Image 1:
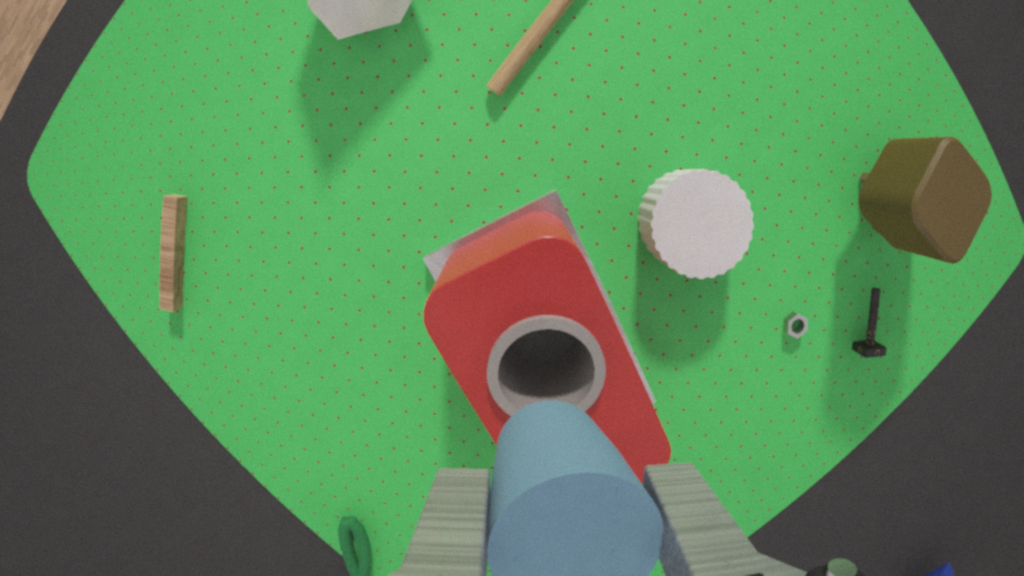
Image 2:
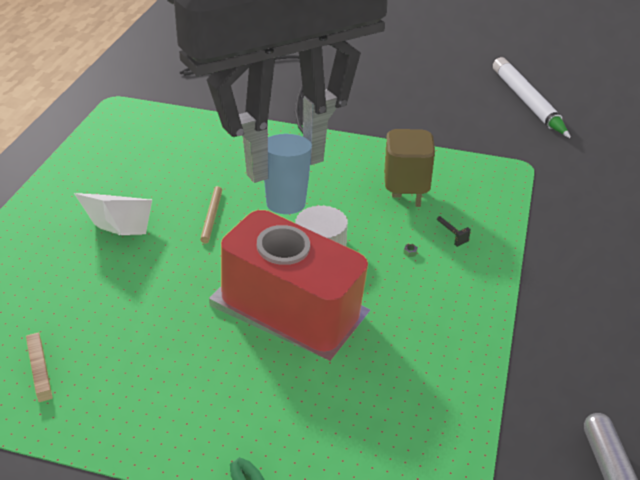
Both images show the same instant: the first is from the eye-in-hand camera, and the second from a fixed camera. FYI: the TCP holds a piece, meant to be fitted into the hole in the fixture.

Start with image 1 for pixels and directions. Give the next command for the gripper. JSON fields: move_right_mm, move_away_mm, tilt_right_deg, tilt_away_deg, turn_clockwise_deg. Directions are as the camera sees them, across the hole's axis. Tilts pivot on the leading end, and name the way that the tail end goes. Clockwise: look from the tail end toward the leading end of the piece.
{"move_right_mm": 1.9, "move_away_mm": -2.2, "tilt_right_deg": -4, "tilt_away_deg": 8, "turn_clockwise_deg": 0}
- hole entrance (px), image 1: [546, 374]
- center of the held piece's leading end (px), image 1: [548, 448]
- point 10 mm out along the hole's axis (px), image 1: [548, 389]
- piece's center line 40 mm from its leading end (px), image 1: [575, 544]
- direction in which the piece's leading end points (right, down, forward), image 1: [-0.05, -0.13, 0.99]
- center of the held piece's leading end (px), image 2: [285, 204]
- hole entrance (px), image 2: [283, 242]
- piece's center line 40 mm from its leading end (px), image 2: [286, 147]
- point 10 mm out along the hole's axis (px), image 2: [284, 231]
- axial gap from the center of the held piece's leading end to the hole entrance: 0.0360 m
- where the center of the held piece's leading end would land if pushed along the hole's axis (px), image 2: [283, 245]
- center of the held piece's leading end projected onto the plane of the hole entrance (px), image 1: [541, 382]
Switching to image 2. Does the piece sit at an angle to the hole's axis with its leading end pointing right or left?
right
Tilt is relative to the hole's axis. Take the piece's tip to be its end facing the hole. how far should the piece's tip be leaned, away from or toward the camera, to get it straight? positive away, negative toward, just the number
+9°
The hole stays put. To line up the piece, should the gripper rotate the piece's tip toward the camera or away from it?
Rotate the tip 9° away from the camera.
